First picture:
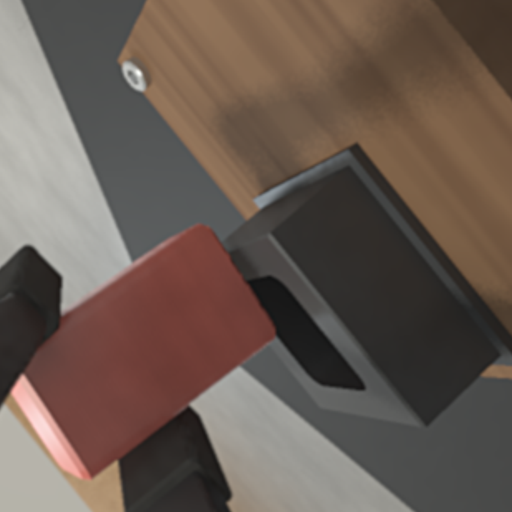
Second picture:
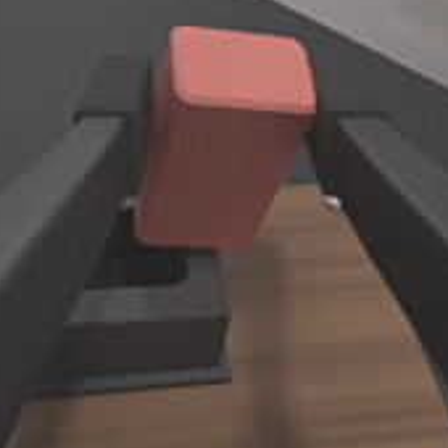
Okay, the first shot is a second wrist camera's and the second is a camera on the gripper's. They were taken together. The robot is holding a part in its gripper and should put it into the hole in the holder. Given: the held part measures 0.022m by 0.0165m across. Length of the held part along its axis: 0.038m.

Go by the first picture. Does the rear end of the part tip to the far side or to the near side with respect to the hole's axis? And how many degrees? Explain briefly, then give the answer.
If it were straight, the part would be seen about 72° from end-on
It's seen about 64° from end-on
Its rear end leans 72 - 64 = 8° to the near side, so its leading end points to the far side
So: Near side, 8 degrees
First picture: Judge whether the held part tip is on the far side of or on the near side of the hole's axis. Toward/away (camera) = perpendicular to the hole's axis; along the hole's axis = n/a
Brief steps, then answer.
The first picture: leading end at [222, 284], hole at [297, 334]
The second picture: leading end at [192, 209], hole at [121, 245]
Let g be the gap along the axis, d the offset away from the first picture's camera, and s the offset downward in the first picture
s ≈ -14.0 mm
In the first picture it looks 3.0 mm out along the axis: 0.94 g + 0.34 d + 0.02 s = 3.0
In the second picture it looks 6.7 mm out along the axis: 0.62 g + 0.75 d - 0.24 s = 6.7
Solving: g = 2.7 mm, d = 2.2 mm
So: Far side
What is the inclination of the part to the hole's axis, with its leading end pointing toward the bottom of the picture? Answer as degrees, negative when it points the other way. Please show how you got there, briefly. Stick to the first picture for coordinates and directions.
Leading end at [222, 284]
30 mm back along its center line: [78, 387]
If it were straight, that would be at [85, 402]
The difference has a component of 13.5 px toward the top of the picture
At about 6.39 px/mm, that's 13.5 / 6.39 = 2.1 mm
Its rear end leans asin(2.1 / 30) = 4° that way, so its leading end points toward the bottom of the picture
So: 4
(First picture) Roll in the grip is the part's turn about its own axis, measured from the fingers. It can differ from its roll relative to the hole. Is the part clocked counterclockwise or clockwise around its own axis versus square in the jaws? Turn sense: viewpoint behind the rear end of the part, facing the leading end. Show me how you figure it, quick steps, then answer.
Across its leading end, its midline runs from [189, 233] to [254, 334]
Square in the fingers, that would run from [192, 232] to [251, 335]
So it's rolled about 6° counterclockwise
So: Counterclockwise
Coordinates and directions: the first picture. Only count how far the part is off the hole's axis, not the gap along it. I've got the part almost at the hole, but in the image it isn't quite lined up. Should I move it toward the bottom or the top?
bottom
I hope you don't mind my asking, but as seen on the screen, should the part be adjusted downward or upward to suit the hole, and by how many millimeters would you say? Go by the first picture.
Downward, 14.0 mm
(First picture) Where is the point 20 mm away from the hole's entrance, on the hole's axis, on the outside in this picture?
[206, 415]
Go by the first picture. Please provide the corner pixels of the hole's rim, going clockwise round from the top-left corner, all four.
[233, 283], [276, 273], [373, 392], [315, 385]
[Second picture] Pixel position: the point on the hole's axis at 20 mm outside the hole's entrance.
[126, 166]
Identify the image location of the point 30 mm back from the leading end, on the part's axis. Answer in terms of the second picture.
[231, 101]
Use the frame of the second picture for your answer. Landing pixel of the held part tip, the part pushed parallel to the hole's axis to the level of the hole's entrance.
[190, 219]
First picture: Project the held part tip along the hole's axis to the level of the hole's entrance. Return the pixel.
[234, 273]
